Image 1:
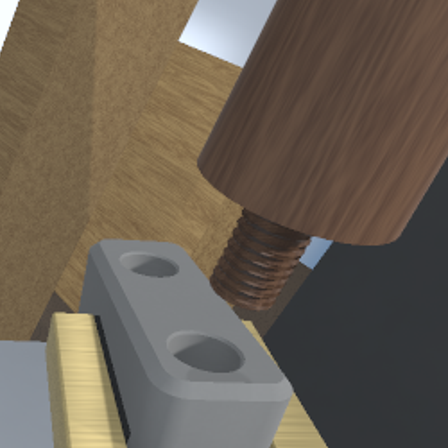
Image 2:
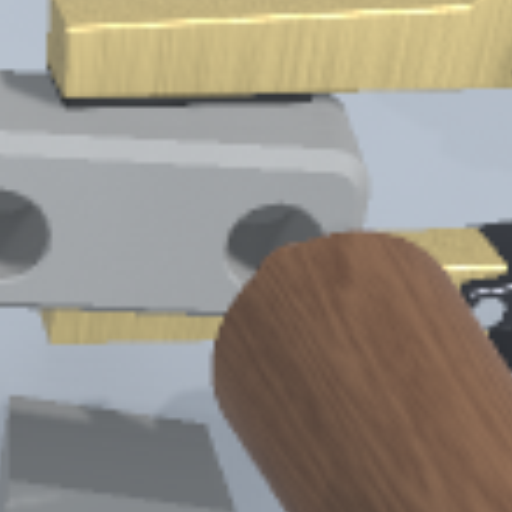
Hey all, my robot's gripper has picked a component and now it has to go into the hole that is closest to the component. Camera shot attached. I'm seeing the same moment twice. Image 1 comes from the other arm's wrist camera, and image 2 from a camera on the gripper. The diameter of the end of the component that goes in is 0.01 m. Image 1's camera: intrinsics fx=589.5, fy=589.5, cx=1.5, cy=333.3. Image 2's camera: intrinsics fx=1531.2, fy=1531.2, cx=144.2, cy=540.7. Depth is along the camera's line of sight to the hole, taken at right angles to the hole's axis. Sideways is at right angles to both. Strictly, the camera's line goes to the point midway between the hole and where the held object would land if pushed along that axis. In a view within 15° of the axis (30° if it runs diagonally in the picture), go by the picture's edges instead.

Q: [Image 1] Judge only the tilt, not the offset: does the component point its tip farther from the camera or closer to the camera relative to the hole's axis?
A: farther

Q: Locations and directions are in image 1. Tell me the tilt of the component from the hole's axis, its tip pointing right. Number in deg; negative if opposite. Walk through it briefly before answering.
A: Tip at (240, 291)
30 mm back along its center line: (353, 84)
If it were straight, that would be at (313, 72)
The difference has a component of 42.3 px right
At about 9.21 px/mm, that's 42.3 / 9.21 = 4.6 mm
Its rear end leans asin(4.6 / 30) = 9° that way, so its tip points left
=> -9
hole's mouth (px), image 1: (205, 350)
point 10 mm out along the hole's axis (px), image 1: (222, 294)
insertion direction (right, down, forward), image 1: [-0.08, 0.85, 0.52]
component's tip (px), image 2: (293, 282)
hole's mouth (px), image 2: (274, 250)
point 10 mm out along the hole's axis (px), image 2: (285, 296)
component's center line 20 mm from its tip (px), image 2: (349, 370)
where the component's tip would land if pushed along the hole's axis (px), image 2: (281, 233)
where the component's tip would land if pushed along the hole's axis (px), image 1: (220, 352)
